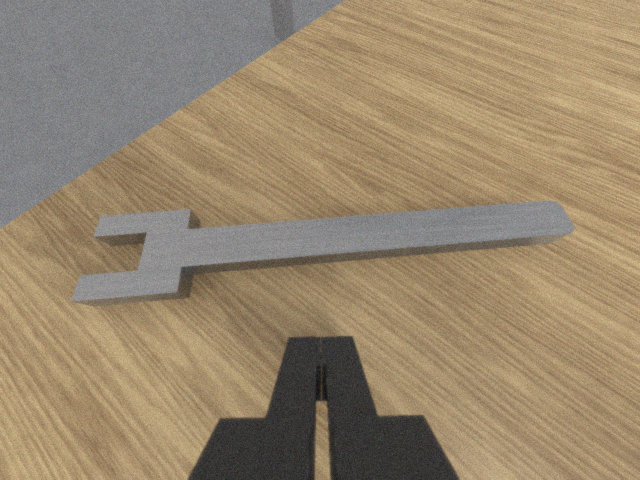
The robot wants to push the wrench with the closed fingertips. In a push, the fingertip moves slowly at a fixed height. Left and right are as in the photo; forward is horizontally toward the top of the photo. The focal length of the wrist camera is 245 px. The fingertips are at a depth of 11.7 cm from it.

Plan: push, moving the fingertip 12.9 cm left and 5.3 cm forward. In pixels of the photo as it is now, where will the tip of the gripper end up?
[95, 250]

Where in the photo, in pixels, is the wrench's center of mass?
[313, 241]

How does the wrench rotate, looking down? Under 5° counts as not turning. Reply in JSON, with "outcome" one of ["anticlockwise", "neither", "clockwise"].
{"outcome": "clockwise"}

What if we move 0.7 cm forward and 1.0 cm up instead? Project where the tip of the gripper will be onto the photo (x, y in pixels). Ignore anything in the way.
[320, 334]

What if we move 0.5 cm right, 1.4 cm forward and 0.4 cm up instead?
[331, 320]

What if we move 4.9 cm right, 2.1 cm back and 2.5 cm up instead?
[461, 417]

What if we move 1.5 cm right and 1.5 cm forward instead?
[351, 319]

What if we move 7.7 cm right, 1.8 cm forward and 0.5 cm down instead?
[466, 314]
